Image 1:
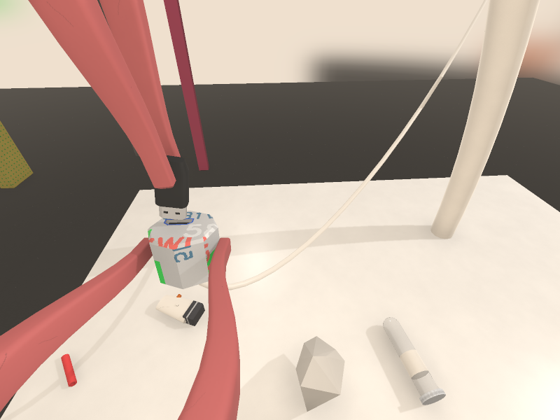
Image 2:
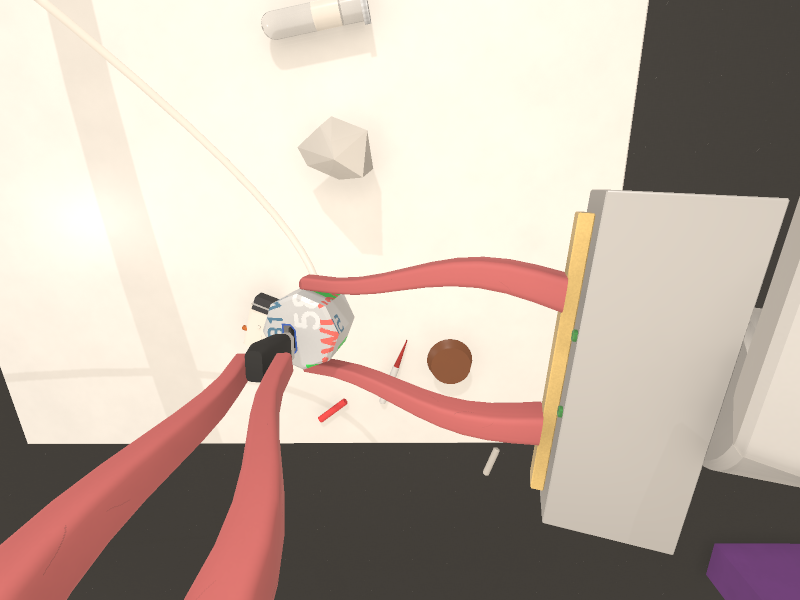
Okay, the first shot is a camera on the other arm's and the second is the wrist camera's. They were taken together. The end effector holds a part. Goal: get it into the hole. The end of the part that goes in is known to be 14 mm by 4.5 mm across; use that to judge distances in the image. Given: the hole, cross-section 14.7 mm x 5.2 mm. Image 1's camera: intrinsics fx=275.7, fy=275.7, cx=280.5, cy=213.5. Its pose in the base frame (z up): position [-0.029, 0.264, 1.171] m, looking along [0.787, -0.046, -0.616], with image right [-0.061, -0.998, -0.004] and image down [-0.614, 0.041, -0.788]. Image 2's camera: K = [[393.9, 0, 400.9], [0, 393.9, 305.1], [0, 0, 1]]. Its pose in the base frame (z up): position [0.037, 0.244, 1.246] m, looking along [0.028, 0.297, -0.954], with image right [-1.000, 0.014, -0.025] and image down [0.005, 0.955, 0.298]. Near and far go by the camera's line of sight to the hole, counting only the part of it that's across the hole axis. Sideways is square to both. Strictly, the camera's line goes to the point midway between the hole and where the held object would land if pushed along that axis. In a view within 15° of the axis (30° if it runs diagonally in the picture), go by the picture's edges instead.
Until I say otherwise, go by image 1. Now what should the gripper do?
Tilt the part's back end 8° left and 6° away from the camera, pivoting on its tip. Move the part 2.5 mm right and 0.8 mm away from the camera. Then guide it straight in.
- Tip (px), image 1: (172,217)
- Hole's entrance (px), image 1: (178,221)
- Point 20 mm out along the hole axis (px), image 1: (171,189)
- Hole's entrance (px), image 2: (289,339)
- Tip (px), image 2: (289,347)
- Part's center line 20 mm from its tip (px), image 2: (270,357)
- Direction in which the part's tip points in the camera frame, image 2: [0.12, -0.11, 0.99]
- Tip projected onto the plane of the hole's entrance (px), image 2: (293,344)
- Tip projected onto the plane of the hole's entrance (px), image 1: (174,223)
